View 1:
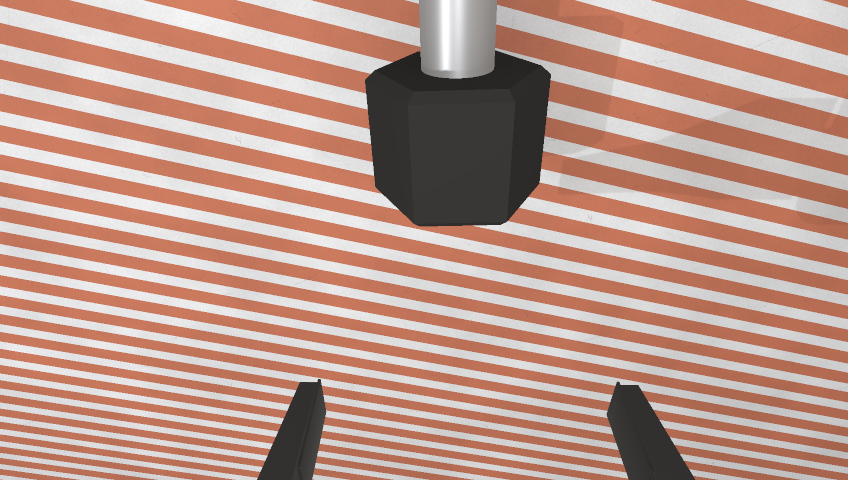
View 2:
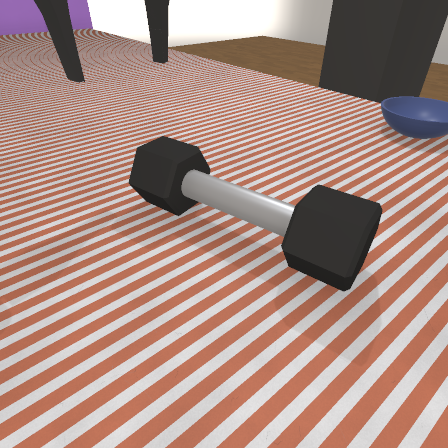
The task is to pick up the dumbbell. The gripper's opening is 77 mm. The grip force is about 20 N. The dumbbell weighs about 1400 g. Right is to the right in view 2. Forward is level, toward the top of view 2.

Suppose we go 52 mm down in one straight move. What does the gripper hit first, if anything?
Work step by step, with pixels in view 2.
Path of the gripper's tip: [122, 70] to [133, 133]
Height above the table: 107 mm to 55 mm
Nothing is in the way.
Answer: Nothing
